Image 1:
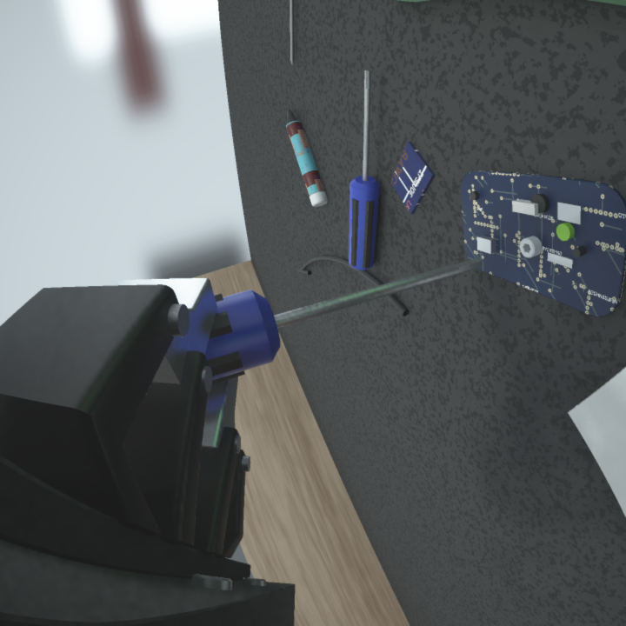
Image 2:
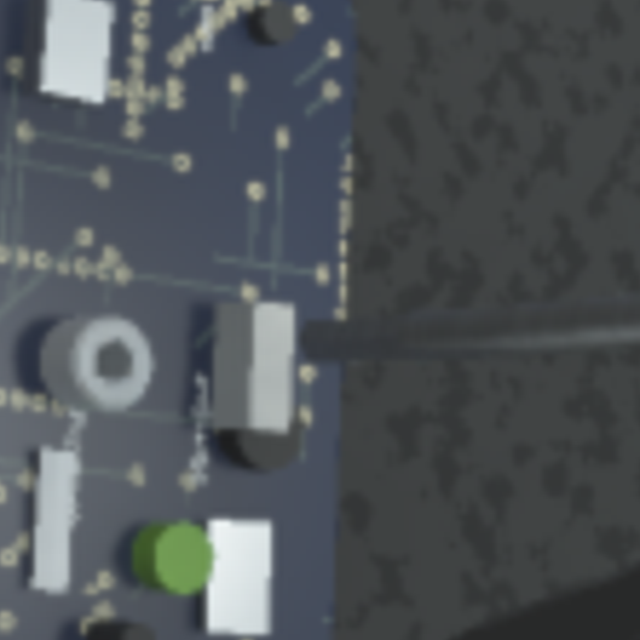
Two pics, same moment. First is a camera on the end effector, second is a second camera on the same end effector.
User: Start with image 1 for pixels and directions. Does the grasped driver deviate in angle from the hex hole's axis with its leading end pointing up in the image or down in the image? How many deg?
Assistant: down, 2°
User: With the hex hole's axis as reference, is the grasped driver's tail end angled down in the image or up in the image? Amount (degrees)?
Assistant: up, 2°
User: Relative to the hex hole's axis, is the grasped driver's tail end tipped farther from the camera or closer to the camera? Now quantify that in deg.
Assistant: closer, 1°
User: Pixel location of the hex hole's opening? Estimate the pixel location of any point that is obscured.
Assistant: (526, 248)
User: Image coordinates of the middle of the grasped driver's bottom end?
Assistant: (479, 262)
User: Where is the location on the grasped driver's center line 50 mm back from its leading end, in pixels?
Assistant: (333, 304)
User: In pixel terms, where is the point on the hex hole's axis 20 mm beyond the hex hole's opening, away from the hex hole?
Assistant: (489, 261)
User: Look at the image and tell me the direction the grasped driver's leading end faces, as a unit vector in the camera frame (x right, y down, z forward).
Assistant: [0.93, -0.27, 0.24]
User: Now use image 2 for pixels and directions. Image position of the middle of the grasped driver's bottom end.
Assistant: (314, 341)
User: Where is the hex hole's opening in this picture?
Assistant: (115, 362)
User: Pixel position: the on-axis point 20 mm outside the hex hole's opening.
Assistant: (280, 357)
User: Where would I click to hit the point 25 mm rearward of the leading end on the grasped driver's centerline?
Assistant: (592, 325)
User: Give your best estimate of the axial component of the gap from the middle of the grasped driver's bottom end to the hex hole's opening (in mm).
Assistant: 23.5 mm
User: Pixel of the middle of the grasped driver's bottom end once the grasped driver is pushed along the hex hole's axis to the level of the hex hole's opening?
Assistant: (116, 350)
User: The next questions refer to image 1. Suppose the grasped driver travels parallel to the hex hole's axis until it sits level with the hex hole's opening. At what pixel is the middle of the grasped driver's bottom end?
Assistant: (524, 247)
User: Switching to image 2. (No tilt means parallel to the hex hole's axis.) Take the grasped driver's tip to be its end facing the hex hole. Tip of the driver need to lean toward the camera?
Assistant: No
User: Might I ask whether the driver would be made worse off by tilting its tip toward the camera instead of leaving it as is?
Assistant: Yes
